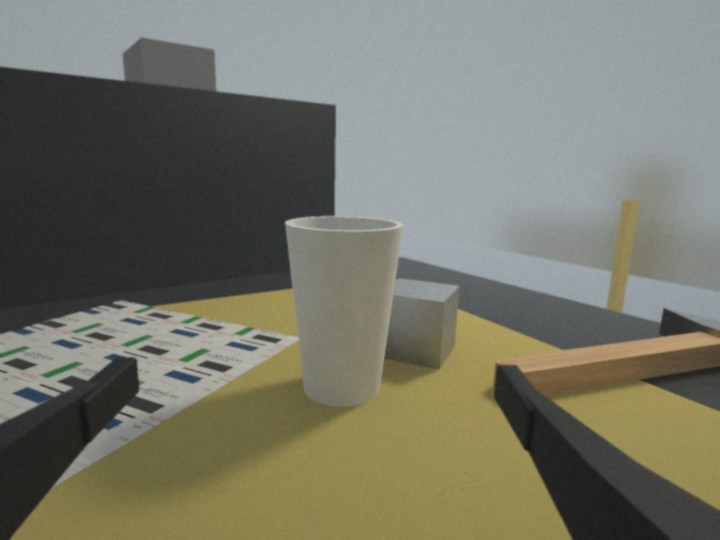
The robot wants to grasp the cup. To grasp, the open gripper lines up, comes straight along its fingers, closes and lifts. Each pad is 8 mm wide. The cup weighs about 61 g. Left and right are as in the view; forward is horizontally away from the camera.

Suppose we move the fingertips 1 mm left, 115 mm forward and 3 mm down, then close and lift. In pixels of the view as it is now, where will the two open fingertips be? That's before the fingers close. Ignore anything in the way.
(239, 283) and (431, 287)

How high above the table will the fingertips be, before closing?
73 mm

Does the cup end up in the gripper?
No
